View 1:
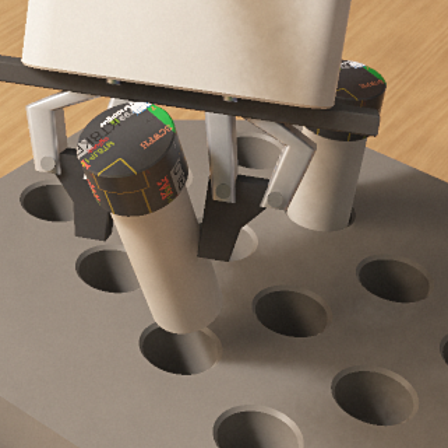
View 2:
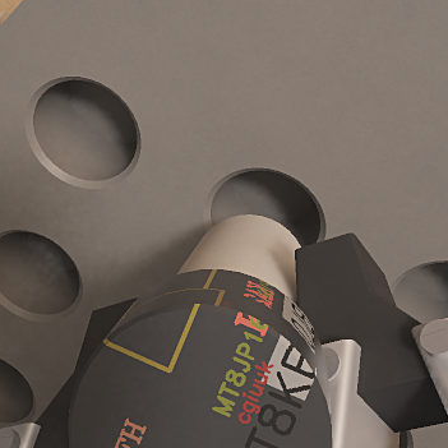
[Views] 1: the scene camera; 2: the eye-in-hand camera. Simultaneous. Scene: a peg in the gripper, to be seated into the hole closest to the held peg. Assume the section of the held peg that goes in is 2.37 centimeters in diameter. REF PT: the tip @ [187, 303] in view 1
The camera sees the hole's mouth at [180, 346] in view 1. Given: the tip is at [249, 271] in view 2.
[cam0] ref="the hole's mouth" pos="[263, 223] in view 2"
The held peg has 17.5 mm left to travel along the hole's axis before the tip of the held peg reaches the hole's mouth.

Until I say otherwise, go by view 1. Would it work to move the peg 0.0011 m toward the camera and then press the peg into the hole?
No. Swing the peg's back end 17 degrees right and 16 degrees away from the camera, pivoting on its tip. Then make that move, and slide it straight in.
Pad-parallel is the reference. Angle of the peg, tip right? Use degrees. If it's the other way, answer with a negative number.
15
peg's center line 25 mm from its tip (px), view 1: [169, 256]
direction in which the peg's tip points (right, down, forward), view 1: [0.30, 0.64, 0.71]
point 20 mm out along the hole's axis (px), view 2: [244, 274]
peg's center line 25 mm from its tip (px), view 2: [239, 303]
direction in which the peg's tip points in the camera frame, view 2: [0.10, -0.06, 0.99]
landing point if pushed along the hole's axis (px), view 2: [265, 227]
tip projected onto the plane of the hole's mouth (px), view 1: [181, 343]
